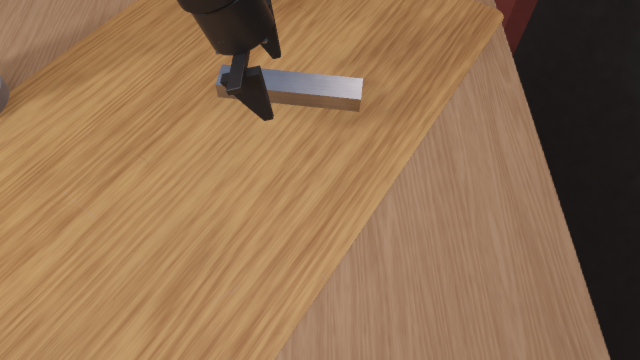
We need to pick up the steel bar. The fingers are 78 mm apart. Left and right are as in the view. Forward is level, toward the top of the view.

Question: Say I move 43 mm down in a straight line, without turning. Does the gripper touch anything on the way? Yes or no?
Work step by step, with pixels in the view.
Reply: Path of the gripper's tip: (273, 86) to (275, 116)
Height above the table: 46 mm to 3 mm
After 27 mm, a finger hits the steel bar at (275, 78).
Answer: Yes
